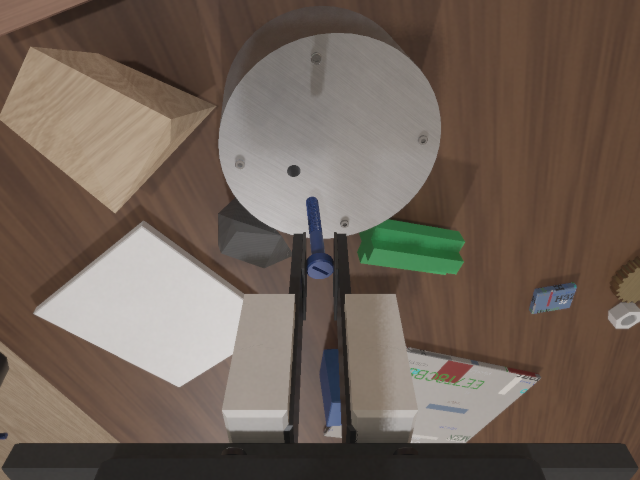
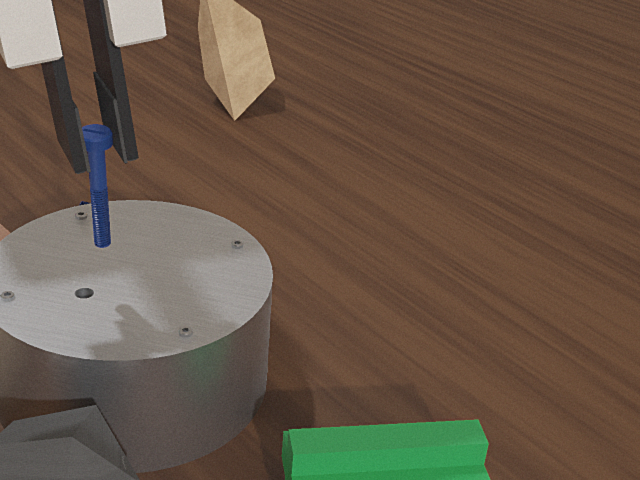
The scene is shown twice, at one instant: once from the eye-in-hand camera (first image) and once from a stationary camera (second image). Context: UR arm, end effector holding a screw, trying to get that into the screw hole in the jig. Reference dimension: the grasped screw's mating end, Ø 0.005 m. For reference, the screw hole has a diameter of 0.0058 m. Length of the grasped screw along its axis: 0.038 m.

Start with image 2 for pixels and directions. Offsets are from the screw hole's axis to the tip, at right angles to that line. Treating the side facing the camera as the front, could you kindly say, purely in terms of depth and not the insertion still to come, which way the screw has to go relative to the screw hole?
Toward the back
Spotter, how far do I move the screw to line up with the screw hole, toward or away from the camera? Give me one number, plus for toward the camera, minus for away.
-2 mm
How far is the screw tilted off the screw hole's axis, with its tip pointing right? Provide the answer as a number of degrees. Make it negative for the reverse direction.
1
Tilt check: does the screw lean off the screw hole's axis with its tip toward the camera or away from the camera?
away
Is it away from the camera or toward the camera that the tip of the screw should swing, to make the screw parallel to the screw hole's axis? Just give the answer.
toward
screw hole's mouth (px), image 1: [293, 171]
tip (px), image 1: [311, 201]
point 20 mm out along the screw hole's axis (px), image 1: [297, 197]
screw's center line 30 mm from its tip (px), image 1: [318, 254]
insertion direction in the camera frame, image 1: [-0.12, -0.62, 0.77]
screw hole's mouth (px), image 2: [84, 293]
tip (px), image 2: [102, 243]
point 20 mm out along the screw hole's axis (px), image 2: [80, 237]
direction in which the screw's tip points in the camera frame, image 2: [-0.07, 0.81, 0.58]
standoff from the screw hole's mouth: 19 mm
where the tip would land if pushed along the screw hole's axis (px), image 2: [105, 295]
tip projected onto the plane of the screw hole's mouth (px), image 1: [307, 176]
